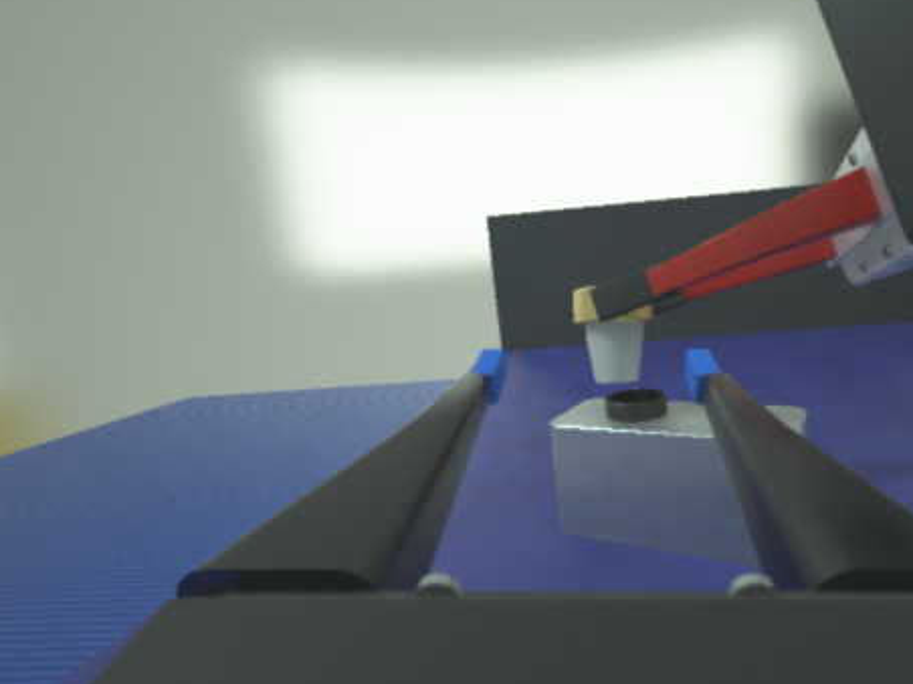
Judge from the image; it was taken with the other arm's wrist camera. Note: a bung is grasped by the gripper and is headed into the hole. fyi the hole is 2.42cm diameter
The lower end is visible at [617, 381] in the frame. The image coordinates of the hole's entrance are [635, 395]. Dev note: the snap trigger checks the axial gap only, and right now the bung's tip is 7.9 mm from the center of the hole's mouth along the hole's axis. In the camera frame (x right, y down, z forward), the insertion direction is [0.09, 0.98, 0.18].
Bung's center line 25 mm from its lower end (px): [614, 322]
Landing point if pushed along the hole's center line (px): [618, 399]
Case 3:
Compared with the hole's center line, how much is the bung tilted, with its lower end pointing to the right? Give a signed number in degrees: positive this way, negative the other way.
-1.6
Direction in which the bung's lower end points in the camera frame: [0.05, 1.00, 0.01]
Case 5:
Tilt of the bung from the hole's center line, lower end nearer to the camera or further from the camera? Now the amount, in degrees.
Nearer, 10.0°
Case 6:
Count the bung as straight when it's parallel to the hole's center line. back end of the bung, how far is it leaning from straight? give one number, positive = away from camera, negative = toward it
+10.0°
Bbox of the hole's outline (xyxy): [607, 388, 663, 403]
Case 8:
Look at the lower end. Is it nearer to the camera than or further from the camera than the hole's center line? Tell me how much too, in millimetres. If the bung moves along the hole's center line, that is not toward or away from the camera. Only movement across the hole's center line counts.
Can't tell exactly from this view: somewhere between 13 mm nearer and 2 mm further. A closer look or another angle would help.
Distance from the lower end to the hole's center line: 8 mm
